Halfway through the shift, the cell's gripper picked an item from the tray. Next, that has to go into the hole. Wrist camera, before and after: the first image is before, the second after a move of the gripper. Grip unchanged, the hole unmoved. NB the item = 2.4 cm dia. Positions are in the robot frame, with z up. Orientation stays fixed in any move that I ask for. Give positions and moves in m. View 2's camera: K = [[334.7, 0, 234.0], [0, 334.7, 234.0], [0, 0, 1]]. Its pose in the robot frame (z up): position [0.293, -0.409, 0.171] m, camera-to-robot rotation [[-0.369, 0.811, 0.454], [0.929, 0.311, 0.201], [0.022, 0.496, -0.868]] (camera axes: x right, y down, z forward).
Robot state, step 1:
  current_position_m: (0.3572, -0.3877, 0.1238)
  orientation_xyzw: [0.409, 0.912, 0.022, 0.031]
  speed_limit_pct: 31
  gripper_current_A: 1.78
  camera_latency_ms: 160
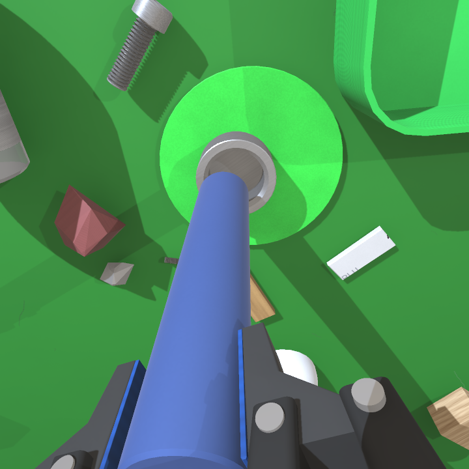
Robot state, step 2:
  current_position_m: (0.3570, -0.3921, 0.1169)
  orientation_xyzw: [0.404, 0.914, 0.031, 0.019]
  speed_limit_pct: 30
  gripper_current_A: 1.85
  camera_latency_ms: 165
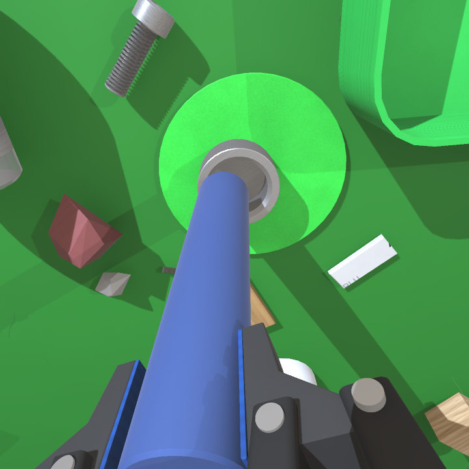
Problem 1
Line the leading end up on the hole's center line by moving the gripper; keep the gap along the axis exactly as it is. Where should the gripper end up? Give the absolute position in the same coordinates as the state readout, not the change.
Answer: (0.3519, -0.3864, 0.1169)
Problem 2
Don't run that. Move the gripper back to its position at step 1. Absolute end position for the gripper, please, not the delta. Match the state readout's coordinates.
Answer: (0.3572, -0.3877, 0.1238)
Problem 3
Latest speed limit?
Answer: 30%
